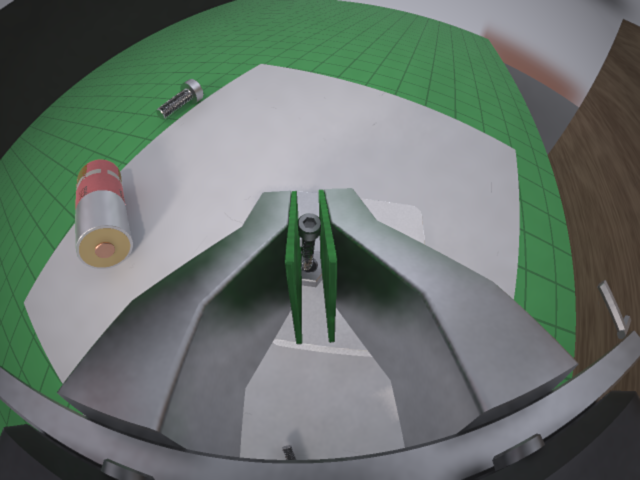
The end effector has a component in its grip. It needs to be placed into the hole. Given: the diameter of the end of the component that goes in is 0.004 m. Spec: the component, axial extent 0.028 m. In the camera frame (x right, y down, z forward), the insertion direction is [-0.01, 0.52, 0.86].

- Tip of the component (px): [306, 264]
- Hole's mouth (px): [308, 264]
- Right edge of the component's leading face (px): [312, 264]
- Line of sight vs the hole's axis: 24°
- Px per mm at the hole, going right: 2.9
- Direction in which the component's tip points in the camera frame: [-0.07, 0.48, 0.88]
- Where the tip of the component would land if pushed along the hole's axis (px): [306, 266]
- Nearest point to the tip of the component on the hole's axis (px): [308, 263]
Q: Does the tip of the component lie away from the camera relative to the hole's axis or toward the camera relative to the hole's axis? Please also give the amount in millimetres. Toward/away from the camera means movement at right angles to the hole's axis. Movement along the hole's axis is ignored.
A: 0 mm
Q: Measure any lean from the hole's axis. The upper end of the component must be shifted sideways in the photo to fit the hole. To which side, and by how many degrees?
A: Left, 3°
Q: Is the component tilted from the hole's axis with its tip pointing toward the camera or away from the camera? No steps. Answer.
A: Away
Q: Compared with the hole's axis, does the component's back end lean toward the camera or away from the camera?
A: Toward
